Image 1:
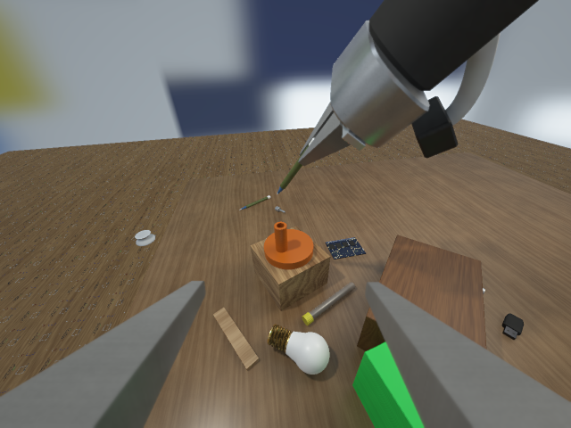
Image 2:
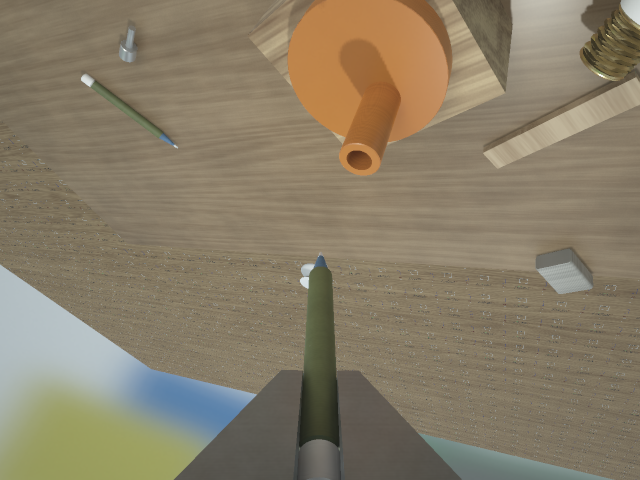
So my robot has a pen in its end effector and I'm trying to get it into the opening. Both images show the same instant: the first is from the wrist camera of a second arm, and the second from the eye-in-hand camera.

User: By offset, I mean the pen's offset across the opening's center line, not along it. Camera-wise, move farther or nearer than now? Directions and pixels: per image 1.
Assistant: Nearer

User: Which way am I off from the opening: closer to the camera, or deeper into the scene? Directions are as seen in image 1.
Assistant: Deeper into the scene.

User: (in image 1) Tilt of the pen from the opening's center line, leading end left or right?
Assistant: left

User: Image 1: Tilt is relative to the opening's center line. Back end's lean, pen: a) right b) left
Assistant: a

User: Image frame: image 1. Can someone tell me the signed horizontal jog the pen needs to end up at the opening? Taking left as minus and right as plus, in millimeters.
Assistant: +2.0 mm

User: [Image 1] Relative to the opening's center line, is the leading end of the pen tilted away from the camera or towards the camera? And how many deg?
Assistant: away, 24 degrees
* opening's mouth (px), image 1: (280, 225)
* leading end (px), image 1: (276, 194)
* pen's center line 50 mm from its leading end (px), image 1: (295, 169)
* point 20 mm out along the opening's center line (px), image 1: (279, 213)
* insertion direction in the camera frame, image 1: [0.04, 0.82, 0.58]
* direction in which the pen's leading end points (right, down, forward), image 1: [-0.43, 0.49, 0.76]
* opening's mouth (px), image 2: (359, 160)
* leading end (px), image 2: (320, 252)
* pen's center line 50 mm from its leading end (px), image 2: (320, 336)
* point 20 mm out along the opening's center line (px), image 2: (346, 194)
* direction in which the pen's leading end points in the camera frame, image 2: [0.00, -0.40, 0.91]
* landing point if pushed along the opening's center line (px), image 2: (354, 163)
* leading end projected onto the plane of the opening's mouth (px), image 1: (278, 224)
